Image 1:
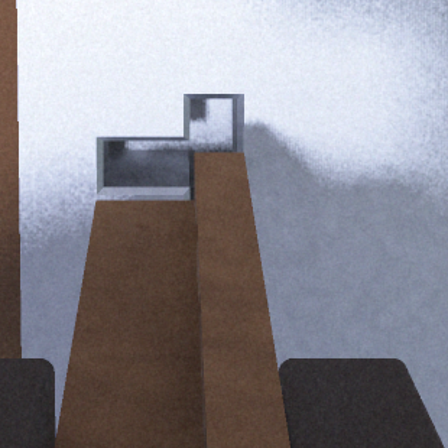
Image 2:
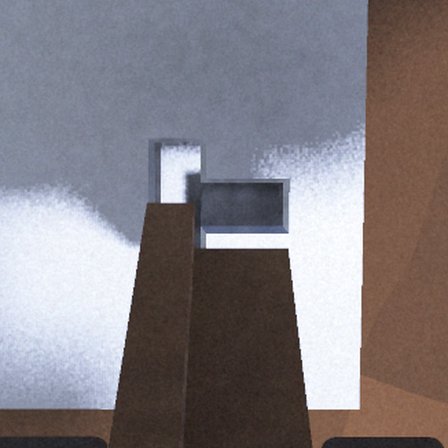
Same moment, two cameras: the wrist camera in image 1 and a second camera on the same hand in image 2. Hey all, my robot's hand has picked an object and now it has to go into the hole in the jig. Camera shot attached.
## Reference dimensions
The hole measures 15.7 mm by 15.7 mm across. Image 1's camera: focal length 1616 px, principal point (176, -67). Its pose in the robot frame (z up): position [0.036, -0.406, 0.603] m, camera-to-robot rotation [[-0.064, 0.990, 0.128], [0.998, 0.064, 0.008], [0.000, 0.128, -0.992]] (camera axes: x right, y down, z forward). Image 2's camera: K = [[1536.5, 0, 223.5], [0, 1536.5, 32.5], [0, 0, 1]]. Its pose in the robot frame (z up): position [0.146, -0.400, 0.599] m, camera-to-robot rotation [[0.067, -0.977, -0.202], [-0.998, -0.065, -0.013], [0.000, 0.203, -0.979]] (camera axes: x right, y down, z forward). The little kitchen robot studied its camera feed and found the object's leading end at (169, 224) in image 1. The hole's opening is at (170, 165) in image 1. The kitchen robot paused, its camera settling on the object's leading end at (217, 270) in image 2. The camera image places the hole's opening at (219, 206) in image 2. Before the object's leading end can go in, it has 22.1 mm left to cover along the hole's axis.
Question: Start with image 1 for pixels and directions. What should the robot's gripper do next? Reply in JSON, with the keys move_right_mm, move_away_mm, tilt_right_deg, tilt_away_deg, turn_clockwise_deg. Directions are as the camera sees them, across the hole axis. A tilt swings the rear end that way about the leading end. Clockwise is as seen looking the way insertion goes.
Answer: {"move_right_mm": -0.1, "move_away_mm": 0.0, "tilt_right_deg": 0, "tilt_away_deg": 0, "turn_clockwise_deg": 0}

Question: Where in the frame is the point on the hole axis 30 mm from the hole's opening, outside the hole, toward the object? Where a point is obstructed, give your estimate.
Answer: (168, 248)

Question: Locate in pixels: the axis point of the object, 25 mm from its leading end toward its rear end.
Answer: (168, 311)

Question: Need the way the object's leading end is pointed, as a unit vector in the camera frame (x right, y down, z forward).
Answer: [0.00, -0.13, 0.99]

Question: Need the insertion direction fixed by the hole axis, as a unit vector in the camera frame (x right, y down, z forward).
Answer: [0.00, -0.13, 0.99]

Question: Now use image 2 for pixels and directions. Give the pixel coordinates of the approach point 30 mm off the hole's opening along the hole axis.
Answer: (218, 297)

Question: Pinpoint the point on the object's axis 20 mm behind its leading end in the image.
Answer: (216, 344)

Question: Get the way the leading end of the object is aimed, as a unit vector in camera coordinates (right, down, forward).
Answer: [0.00, -0.20, 0.98]

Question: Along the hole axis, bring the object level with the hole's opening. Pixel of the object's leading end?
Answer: (218, 206)

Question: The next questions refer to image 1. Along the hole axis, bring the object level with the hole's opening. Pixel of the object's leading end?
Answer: (170, 165)
